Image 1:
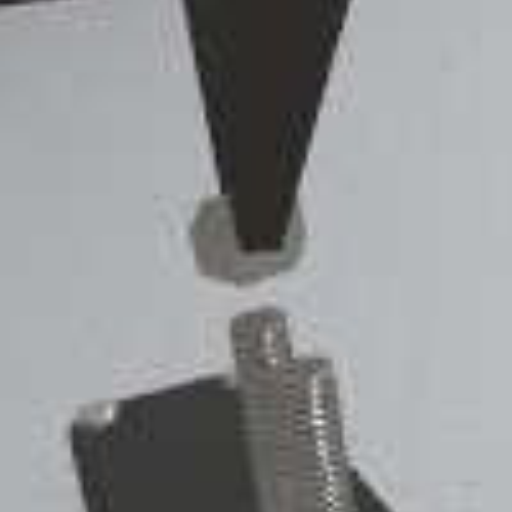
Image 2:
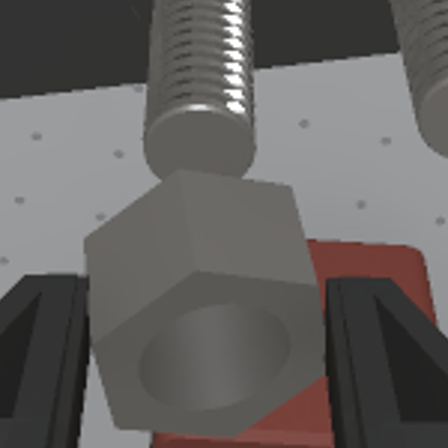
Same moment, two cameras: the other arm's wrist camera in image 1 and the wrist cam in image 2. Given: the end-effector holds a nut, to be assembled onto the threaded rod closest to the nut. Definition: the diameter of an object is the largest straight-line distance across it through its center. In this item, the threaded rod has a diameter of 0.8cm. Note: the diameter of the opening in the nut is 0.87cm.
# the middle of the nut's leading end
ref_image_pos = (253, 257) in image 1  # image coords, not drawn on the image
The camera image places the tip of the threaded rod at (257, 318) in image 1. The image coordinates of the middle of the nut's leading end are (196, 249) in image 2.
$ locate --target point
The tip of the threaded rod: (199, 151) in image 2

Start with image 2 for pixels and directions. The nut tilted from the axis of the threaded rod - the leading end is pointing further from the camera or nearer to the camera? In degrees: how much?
3° nearer

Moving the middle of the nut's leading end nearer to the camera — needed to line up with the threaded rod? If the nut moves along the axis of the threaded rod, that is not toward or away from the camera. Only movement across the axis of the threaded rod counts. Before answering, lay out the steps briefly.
Image 2: leading end at (196, 249), threaded rod at (199, 151)
Image 1: leading end at (253, 257), threaded rod at (257, 318)
Let g be the gap along the axis, d the offset away from image 2's camera, and s the offset to the right in image 2
s ≈ 0.0 mm
In image 2 it looks 5.4 mm out along the axis: 0.71 g + 0.71 d = 5.4
In image 1 it looks 0.7 mm across the axis (right is positive): -1.0 d + 0.06 s = 0.7
Solving: g = 8.3 mm, d = -0.7 mm
=> no

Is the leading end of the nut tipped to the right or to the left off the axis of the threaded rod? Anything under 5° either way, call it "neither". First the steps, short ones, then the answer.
Leading end at (196, 249)
10 mm back along its center line: (225, 417)
If it were straight, that would be at (193, 411)
The difference has a component of 32.3 px to the right
At about 18.65 px/mm, that's 32.3 / 18.65 = 1.7 mm
Its back end leans asin(1.7 / 10) = 10° that way, so its leading end points to the left
=> left
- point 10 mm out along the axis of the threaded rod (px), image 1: (245, 246)
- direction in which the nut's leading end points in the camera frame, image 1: [0.11, 0.75, 0.65]
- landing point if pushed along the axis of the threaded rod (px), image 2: (198, 143)
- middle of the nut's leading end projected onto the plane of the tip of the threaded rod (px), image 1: (263, 317)
